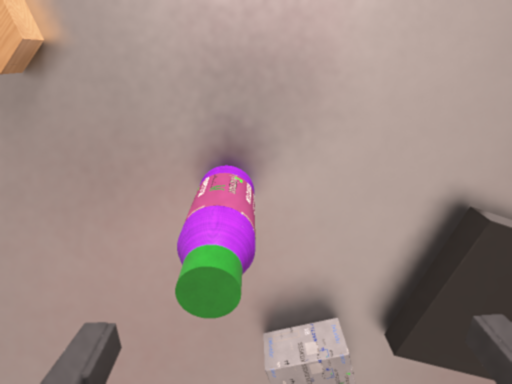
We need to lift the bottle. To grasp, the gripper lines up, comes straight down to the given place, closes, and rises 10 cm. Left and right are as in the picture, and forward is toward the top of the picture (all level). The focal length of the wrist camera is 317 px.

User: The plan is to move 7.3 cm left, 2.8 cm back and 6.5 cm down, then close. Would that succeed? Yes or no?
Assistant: No

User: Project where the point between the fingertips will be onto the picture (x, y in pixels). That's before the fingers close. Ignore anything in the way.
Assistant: [126, 268]
